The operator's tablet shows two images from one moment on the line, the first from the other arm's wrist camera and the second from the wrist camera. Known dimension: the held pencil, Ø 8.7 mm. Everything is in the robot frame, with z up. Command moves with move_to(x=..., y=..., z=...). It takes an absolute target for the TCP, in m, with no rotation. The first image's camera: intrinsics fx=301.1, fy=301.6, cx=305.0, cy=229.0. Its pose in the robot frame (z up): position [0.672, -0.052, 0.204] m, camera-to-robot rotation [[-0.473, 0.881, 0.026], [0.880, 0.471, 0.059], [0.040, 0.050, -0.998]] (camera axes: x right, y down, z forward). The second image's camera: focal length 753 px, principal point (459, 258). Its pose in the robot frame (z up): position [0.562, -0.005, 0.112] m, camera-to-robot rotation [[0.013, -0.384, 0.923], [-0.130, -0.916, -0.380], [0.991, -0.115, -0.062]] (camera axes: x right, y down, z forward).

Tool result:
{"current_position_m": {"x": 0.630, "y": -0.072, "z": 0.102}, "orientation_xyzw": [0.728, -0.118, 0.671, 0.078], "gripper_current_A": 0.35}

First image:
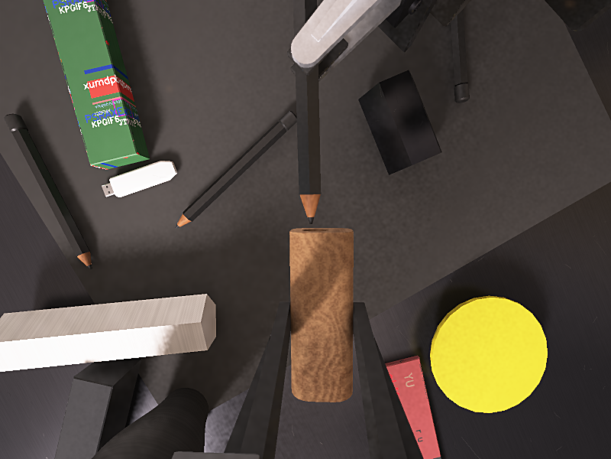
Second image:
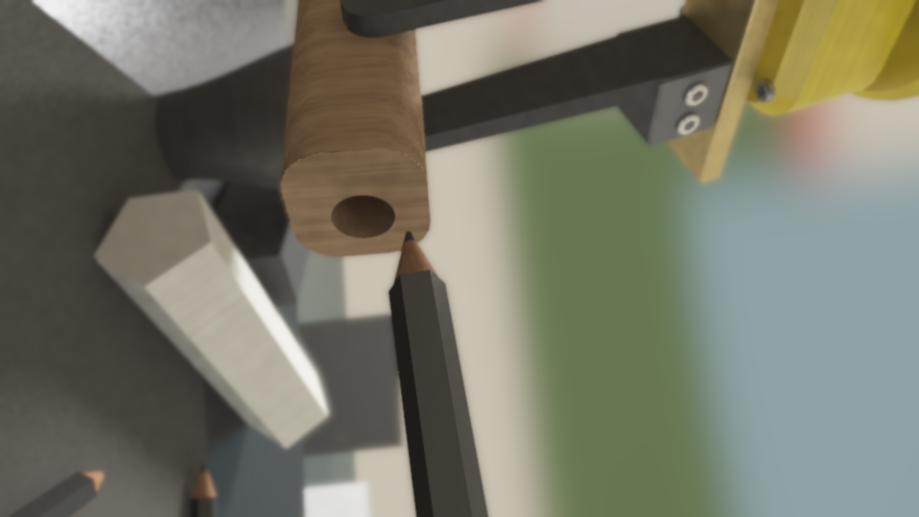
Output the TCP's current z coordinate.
0.102

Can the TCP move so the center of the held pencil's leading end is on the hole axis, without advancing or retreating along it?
move_to(x=0.629, y=-0.070, z=0.095)
